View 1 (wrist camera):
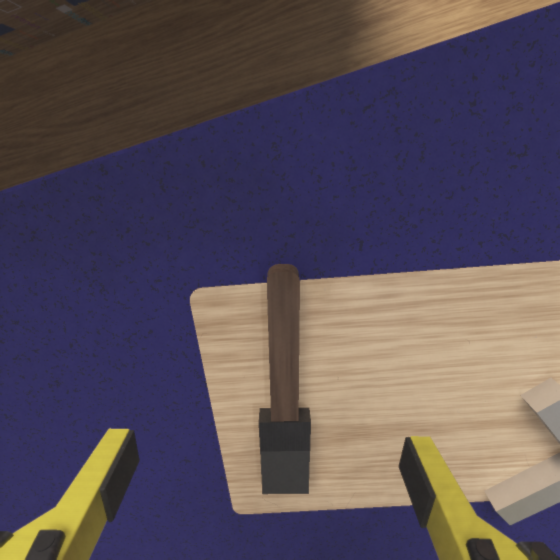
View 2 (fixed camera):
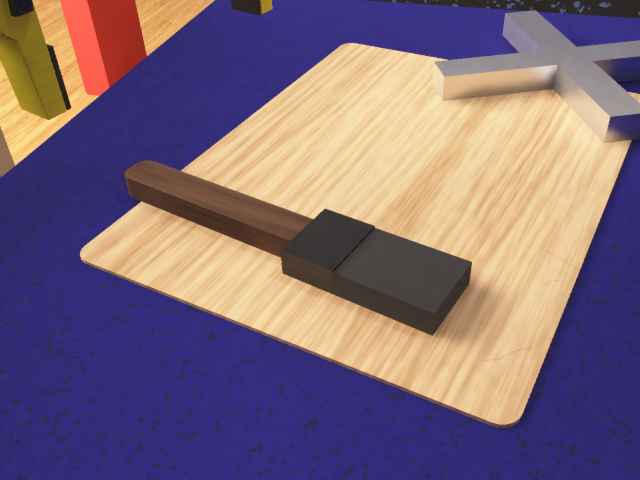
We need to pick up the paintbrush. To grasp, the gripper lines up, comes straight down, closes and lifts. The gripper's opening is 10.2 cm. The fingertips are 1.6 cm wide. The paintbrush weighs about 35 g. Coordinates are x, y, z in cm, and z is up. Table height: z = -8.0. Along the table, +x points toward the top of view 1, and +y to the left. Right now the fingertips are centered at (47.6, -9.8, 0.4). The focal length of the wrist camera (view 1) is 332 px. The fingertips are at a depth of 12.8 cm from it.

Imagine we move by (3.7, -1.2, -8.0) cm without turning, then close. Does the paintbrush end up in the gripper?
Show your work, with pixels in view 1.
Open fingertips: (203, 277) and (383, 283)
Their height above the table: 0.4 cm
Way in: clear.
The fingers overlap it by 0.8 cm from their tips.
Width at the pads: 1.7 cm
Once gripped, the pads press on it head-on.
Weight: about 35 g
Center of mass: (284, 409), 9.2 cm horizontally from the middle of where it's gripped
The pads can hold that.
Answer: Yes
